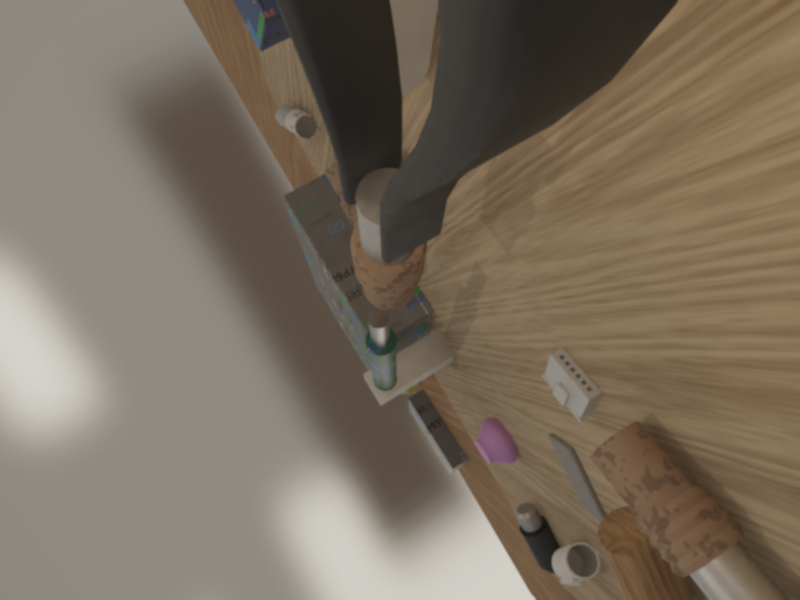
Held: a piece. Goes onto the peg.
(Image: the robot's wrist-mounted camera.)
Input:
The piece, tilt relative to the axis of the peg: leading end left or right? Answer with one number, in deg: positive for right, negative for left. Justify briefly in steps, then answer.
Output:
Leading end at x=389, y=285
10 mm back along its center line: x=389, y=273
If it were straight, that would be at x=388, y=274
The difference has a component of 0.3 px right
At about 3.38 px/mm, that's 0.3 / 3.38 = 0.1 mm
Its rear end leans asin(0.1 / 10) = 1° that way, so its leading end points left
Answer: -1
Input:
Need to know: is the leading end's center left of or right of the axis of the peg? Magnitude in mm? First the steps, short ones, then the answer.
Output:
Leading end at x=389, y=285, peg at x=378, y=318
Gap along the axis ≈ 27.8 mm
Pushed straight on, it lands at x=390, y=310
Its miss has a component of 12.2 px right
Scale that way ≈ 2.78 px/mm
Offset = 12.2 / 2.78 = 4.4 mm
Answer: 4.4 mm right
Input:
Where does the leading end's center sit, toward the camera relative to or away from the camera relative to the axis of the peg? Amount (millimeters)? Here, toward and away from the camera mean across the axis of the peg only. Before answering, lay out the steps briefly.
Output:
Leading end at x=389, y=285, peg at x=378, y=318
Gap along the axis ≈ 27.8 mm
Pushed straight on, it lands at x=390, y=310
Its miss has a component of 6.3 px away from the camera
Scale that way ≈ 2.67 px/mm
Offset = 6.3 / 2.67 = 2.4 mm
Answer: 2.4 mm away
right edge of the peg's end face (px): x=389, y=317
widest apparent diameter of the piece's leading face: 52 px
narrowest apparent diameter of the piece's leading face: 49 px
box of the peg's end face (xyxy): [367, 307, 389, 328]
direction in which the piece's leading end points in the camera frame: [0.00, 0.32, 0.95]
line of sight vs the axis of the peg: 16 deg
